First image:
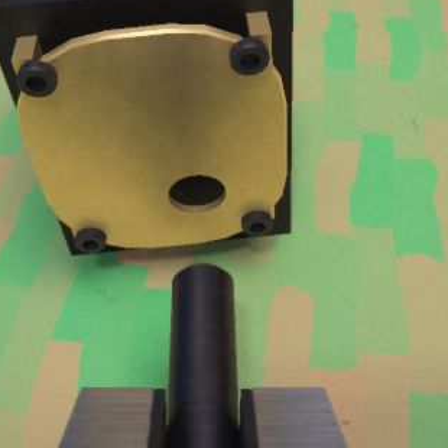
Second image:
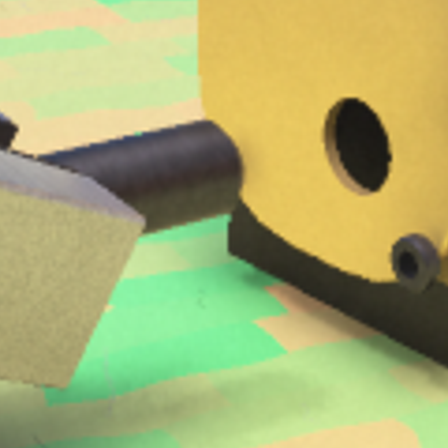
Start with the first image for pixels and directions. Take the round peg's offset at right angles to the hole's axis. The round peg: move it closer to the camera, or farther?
Farther

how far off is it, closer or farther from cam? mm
closer, 2.1 mm

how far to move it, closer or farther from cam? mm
farther, 2.1 mm

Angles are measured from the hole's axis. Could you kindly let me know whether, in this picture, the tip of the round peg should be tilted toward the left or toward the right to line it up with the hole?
The tip should be tilted toward the left.

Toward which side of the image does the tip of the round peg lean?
Right

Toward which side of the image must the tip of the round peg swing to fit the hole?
Left
